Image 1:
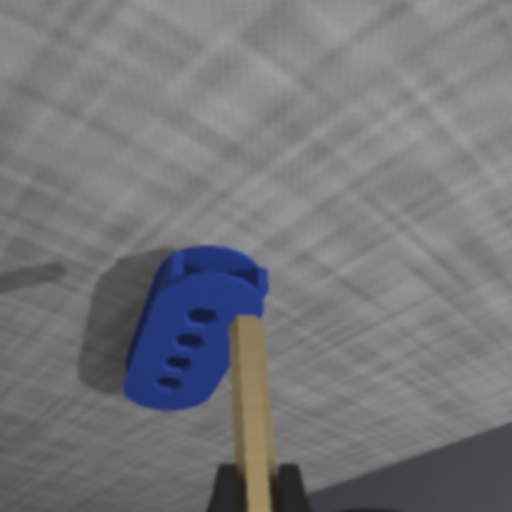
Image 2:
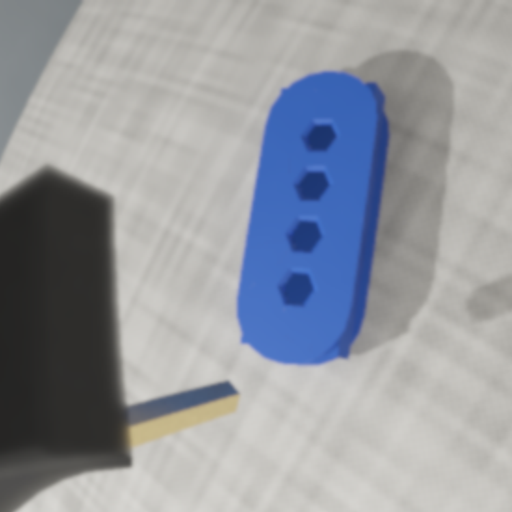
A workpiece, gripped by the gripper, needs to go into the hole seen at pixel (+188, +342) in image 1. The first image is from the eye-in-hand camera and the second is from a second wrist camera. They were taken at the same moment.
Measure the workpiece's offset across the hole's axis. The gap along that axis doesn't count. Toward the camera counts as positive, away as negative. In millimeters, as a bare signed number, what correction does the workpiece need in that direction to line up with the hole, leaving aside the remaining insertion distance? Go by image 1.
-38.0

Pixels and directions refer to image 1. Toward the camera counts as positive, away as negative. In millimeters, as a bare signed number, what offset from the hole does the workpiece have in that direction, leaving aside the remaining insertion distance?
38.0

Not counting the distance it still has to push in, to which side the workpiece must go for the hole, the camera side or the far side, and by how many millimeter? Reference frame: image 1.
To the far side, 38.0 mm.

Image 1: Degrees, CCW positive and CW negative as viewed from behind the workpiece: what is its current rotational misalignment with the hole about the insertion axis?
20°

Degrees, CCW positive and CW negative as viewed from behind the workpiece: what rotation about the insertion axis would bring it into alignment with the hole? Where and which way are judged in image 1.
-20°

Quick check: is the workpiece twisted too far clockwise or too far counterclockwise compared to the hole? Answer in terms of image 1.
counterclockwise

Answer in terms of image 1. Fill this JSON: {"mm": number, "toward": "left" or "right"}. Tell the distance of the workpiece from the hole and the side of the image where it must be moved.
{"mm": 15.2, "toward": "left"}

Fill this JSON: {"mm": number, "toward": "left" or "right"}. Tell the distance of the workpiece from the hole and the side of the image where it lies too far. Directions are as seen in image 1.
{"mm": 15.2, "toward": "right"}

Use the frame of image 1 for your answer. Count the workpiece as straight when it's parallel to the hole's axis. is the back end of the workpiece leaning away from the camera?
no

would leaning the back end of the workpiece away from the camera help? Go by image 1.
yes
